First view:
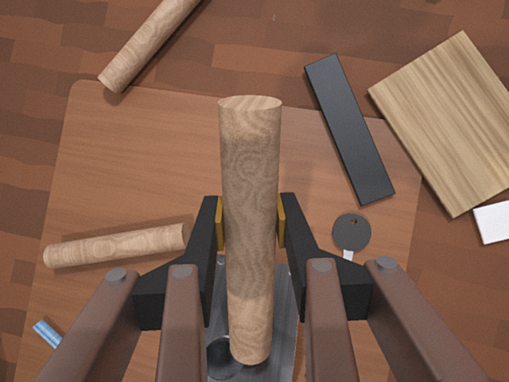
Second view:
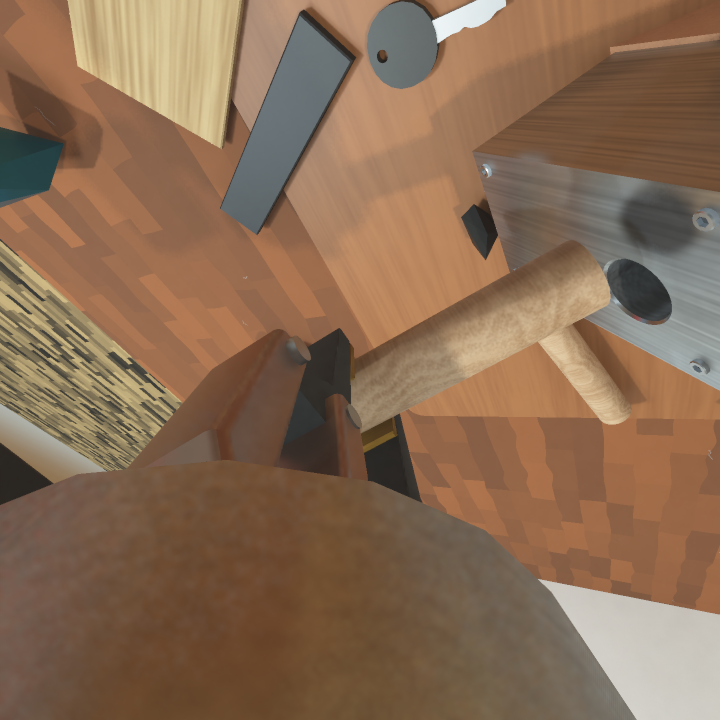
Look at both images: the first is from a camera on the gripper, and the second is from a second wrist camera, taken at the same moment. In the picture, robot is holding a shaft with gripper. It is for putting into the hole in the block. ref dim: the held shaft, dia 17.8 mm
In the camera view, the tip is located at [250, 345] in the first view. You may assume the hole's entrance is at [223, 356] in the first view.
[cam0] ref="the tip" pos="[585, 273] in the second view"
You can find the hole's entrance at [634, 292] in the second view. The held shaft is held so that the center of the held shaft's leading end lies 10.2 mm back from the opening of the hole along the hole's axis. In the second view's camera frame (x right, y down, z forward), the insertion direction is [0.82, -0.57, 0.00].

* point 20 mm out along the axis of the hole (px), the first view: [219, 335]
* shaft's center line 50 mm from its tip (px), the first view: [250, 252]
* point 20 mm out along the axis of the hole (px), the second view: [568, 338]
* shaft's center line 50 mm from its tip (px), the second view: [399, 373]
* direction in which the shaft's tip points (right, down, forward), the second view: [0.86, -0.48, -0.18]
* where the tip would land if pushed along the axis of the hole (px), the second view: [621, 248]
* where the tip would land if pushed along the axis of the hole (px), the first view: [251, 355]
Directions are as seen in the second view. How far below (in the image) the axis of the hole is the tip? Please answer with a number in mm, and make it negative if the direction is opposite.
-10
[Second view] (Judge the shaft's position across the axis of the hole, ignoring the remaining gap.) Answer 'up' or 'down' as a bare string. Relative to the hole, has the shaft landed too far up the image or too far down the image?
up
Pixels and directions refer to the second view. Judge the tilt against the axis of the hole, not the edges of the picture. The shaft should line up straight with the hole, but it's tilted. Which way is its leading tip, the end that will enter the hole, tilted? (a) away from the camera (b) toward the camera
b
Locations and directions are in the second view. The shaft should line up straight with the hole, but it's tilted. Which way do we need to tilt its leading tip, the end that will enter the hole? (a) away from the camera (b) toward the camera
a
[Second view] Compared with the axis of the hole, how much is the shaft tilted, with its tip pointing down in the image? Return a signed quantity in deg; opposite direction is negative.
7
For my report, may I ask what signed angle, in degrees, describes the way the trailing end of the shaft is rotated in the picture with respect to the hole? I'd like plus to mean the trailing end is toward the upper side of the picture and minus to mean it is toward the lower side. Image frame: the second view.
+7°
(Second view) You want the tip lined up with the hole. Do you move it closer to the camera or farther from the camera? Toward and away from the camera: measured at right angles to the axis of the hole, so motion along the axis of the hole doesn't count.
farther
